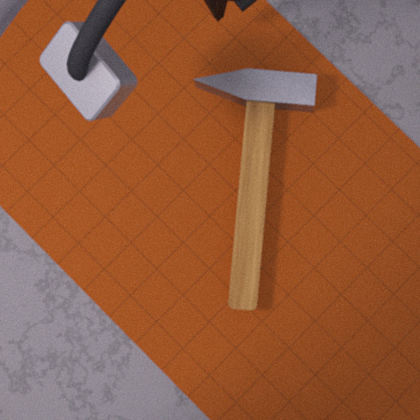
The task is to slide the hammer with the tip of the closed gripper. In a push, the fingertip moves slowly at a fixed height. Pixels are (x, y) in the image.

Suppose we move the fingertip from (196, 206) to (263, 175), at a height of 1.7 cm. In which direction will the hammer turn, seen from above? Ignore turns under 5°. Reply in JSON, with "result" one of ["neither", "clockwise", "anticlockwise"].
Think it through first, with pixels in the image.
In the image, it goes mostly right.
The center of mass is at (264, 101).
The push's line passes below the center of mass.
Pushing right, below the center of mass, turns it counterclockwise.
Answer: {"result": "anticlockwise"}
